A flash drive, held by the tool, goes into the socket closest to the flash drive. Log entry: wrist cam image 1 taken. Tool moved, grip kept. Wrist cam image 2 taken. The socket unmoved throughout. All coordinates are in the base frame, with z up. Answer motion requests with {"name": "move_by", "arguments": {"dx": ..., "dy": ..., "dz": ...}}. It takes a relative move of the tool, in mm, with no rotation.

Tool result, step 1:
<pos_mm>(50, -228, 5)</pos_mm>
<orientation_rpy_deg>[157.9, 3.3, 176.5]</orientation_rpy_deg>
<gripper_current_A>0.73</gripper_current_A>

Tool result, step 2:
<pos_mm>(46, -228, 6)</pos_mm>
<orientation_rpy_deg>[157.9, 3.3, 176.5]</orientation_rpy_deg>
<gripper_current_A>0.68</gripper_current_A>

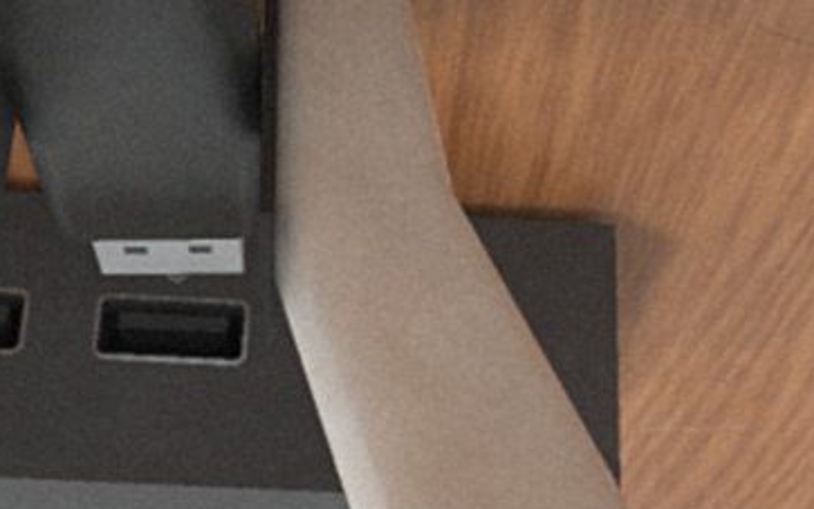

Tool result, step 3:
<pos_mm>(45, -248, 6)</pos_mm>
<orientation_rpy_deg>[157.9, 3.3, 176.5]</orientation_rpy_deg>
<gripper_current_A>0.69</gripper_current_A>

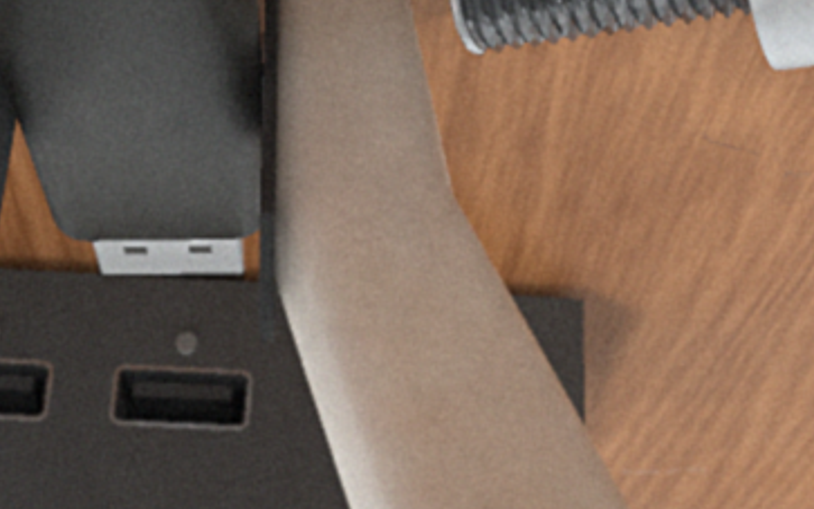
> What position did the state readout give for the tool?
(45, -248, 6)

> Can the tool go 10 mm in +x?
{"name": "move_by", "arguments": {"dx": 10, "dy": 0, "dz": 0}}
